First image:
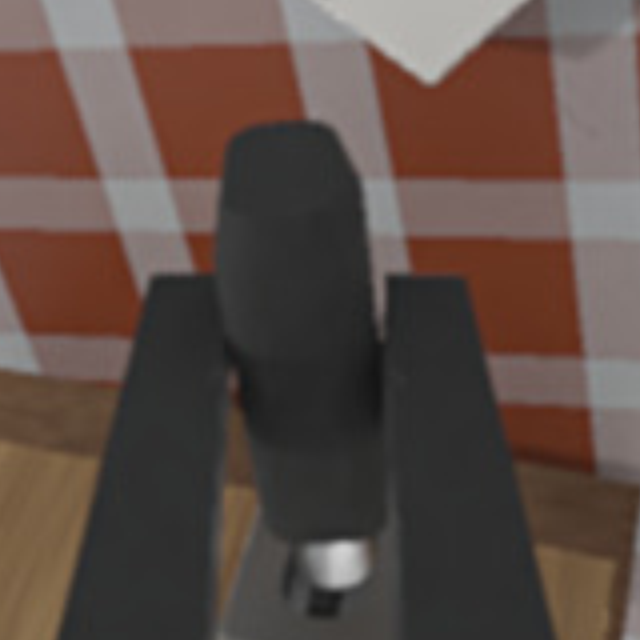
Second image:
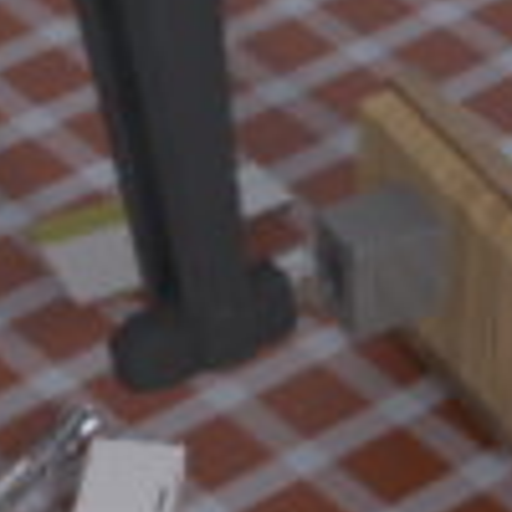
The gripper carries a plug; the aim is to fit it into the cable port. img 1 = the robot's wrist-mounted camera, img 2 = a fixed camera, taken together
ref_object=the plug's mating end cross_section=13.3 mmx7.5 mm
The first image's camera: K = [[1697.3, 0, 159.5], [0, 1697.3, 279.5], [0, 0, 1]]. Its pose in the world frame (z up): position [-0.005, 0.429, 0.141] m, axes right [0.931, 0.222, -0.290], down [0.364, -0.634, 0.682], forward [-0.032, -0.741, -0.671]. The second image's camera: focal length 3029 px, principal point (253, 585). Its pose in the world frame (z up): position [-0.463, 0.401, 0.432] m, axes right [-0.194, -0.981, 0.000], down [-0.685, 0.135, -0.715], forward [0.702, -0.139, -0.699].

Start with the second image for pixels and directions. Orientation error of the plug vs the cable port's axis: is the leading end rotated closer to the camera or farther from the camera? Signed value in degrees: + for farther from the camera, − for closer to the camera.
4

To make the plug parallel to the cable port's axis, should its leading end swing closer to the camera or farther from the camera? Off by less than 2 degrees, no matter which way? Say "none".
closer

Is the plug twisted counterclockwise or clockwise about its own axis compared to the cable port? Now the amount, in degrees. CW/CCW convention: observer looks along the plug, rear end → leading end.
13 degrees counterclockwise

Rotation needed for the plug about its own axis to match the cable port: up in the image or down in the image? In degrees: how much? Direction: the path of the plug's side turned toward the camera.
13 degrees down

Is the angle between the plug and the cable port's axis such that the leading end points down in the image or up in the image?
up

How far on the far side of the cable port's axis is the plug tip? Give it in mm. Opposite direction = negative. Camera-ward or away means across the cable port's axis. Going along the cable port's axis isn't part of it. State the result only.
0.1
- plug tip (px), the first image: (335, 532)
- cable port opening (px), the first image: (329, 560)
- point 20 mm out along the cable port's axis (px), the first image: (330, 429)
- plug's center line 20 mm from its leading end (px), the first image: (314, 392)
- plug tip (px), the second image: (310, 281)
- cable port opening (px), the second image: (333, 276)
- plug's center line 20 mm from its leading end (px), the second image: (229, 316)
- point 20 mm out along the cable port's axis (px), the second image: (248, 306)
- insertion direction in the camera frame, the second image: [0.88, -0.33, 0.34]
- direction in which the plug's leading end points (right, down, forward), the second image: [0.83, -0.40, 0.40]
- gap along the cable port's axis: 5.2 mm
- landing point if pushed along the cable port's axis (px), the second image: (332, 273)
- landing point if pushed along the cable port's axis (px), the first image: (334, 564)

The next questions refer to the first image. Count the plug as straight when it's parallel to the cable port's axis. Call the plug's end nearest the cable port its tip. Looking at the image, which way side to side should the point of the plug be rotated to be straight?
Left
